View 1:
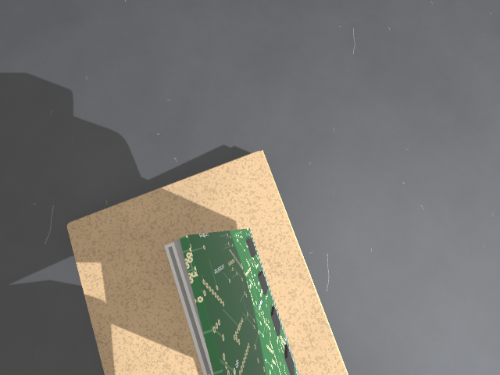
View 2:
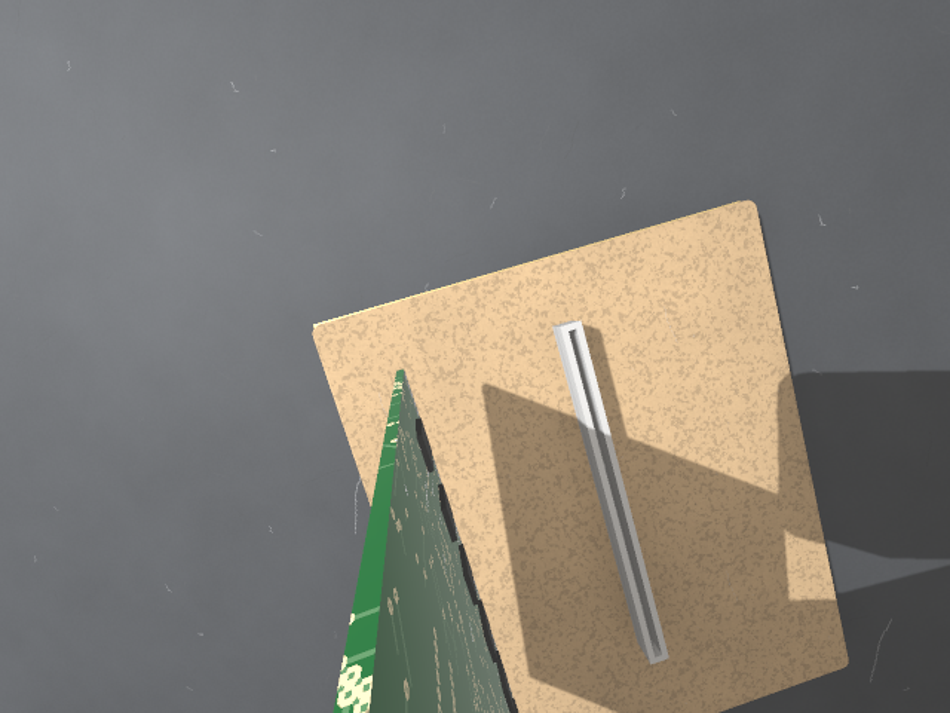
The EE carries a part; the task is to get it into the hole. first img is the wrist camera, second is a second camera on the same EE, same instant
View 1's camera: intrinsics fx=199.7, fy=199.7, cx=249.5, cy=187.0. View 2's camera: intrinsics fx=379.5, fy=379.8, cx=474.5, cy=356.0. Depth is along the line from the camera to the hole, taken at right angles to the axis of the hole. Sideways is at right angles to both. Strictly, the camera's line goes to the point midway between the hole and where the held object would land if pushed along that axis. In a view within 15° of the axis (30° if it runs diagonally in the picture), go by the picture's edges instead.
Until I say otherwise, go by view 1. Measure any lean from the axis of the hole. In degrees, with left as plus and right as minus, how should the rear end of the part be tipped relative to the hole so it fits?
-6°
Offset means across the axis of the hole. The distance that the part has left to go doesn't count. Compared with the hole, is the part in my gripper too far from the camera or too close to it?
It's too close to the camera.
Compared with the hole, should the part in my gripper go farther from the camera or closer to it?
It should go farther from the camera.
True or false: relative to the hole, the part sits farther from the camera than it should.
False
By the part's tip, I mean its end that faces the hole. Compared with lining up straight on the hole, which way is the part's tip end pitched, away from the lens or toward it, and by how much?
Away from the lens, 4°
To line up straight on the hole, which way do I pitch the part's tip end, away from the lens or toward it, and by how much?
Toward the lens, 4°
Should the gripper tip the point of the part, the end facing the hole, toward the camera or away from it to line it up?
Toward the camera
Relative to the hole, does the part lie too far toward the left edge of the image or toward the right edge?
It lies too far toward the right edge.
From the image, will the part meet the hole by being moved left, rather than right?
Yes
